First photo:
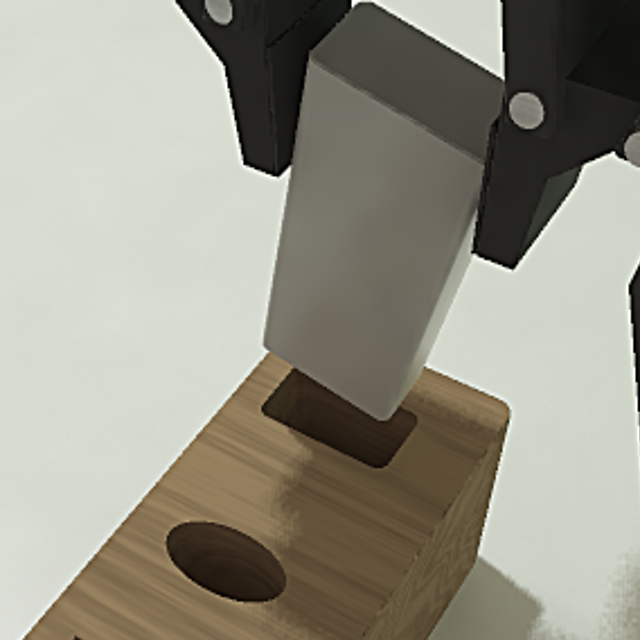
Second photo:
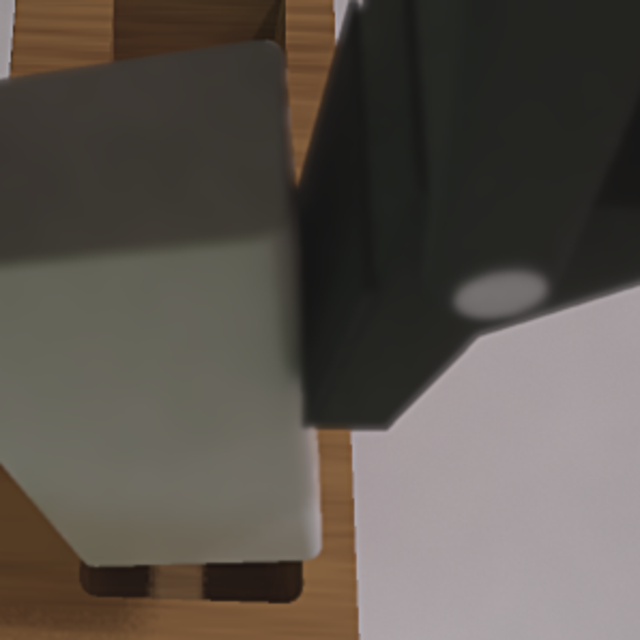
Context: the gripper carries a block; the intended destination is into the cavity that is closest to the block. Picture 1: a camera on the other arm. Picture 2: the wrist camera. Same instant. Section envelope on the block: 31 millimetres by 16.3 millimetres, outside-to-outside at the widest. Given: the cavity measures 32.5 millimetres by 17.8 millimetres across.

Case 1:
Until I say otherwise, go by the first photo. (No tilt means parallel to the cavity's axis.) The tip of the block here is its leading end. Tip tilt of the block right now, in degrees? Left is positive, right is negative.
+10°
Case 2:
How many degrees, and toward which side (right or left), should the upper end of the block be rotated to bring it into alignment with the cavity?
10° to the left
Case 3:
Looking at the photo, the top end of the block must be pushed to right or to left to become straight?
left
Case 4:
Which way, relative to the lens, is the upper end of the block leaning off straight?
Toward the lens
